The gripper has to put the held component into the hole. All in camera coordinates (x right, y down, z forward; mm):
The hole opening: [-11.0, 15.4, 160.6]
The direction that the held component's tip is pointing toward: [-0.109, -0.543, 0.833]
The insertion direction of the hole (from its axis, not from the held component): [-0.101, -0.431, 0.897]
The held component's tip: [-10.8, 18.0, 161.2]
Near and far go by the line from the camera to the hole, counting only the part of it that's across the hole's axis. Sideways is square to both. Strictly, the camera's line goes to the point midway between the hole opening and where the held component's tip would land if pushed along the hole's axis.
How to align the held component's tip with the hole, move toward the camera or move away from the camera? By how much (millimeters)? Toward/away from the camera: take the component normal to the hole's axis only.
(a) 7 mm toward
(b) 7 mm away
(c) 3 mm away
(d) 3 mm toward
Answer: d
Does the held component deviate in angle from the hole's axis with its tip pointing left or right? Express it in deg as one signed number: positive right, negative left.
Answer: 0
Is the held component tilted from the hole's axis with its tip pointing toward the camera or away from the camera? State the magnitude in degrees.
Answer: toward, 7°
